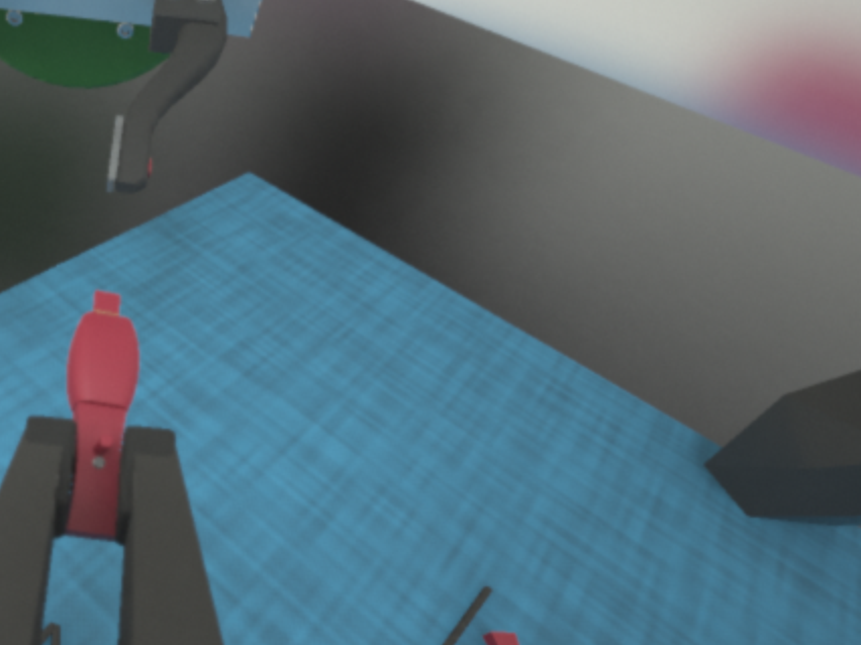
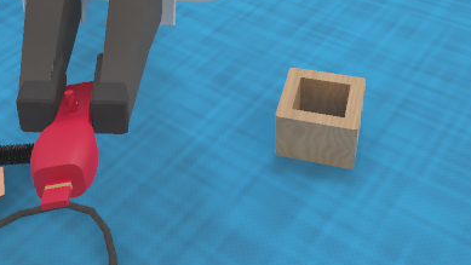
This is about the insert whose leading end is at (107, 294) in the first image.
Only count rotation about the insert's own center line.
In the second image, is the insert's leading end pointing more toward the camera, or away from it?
Toward

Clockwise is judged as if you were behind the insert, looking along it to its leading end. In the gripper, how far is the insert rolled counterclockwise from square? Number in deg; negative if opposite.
-11

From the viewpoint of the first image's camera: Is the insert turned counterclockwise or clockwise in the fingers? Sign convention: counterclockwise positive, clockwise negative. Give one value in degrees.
-11

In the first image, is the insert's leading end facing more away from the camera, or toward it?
Away

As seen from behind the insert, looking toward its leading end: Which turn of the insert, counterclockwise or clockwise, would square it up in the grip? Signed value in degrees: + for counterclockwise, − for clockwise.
11
